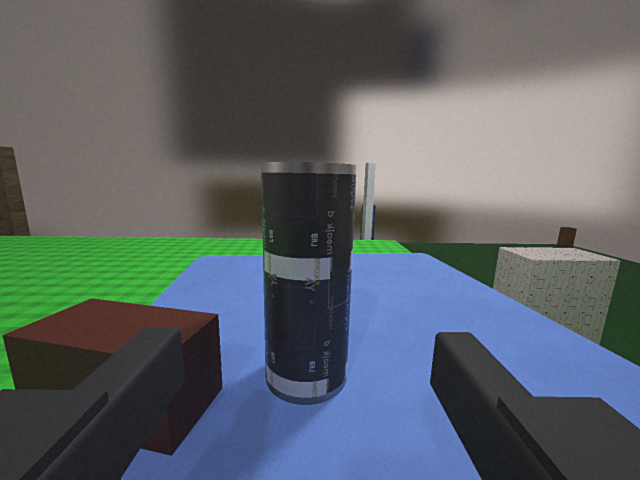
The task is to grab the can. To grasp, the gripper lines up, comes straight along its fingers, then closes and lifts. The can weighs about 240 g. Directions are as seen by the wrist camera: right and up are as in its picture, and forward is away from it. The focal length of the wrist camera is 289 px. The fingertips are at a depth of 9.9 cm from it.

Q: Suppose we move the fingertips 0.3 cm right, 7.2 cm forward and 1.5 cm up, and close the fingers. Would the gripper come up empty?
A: No

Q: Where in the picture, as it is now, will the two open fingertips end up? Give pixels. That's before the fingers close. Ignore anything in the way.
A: (247, 281) and (390, 284)

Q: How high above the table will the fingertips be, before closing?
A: 6.6 cm
